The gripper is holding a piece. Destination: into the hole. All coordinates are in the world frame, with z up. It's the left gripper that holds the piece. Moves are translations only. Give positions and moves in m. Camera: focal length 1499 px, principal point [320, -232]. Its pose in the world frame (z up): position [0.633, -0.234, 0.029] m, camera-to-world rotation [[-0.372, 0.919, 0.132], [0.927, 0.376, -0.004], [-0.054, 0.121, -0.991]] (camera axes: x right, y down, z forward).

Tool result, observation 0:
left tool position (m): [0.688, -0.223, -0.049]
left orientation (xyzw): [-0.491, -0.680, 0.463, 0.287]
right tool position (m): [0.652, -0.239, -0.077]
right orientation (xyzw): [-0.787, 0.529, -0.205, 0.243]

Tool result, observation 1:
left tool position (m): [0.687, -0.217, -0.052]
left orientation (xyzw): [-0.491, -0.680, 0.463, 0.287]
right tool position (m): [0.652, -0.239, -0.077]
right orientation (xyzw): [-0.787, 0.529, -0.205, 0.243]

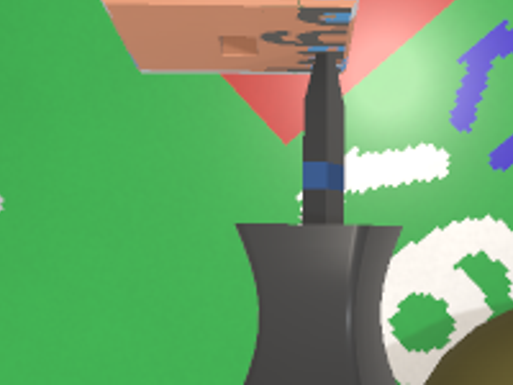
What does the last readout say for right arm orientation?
[-0.787, 0.529, -0.205, 0.243]
